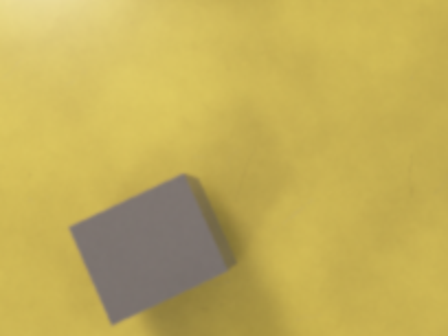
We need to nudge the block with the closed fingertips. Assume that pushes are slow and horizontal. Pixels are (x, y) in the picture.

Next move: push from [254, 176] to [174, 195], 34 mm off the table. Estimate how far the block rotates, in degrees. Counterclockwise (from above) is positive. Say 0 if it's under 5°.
19
